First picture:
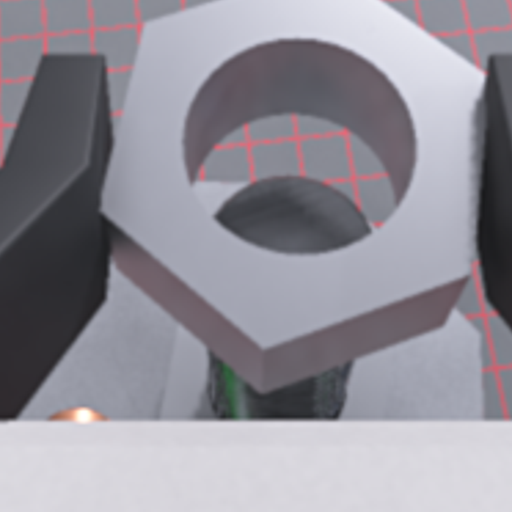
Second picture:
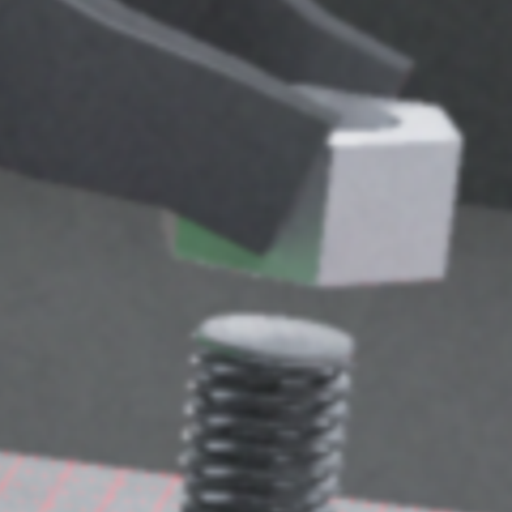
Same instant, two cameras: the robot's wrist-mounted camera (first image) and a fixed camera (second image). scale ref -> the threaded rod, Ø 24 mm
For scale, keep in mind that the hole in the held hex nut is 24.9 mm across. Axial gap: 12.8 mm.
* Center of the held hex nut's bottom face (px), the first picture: (293, 208)
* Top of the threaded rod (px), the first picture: (289, 257)
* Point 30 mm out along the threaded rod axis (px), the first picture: (298, 169)
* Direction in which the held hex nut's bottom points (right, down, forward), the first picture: [0.00, 0.49, 0.87]
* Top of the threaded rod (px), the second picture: (276, 334)
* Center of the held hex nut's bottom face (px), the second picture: (299, 251)
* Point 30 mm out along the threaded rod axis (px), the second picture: (300, 133)
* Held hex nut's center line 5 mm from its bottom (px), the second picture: (303, 218)
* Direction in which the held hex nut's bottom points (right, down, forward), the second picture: [-0.06, 0.95, 0.29]
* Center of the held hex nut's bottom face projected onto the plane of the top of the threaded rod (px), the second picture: (289, 336)
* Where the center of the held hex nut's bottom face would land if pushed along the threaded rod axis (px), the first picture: (289, 243)
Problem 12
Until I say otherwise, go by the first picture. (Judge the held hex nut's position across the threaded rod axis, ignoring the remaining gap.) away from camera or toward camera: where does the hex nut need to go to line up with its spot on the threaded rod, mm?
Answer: toward camera, 1.9 mm
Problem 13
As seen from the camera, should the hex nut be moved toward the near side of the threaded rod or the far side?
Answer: near
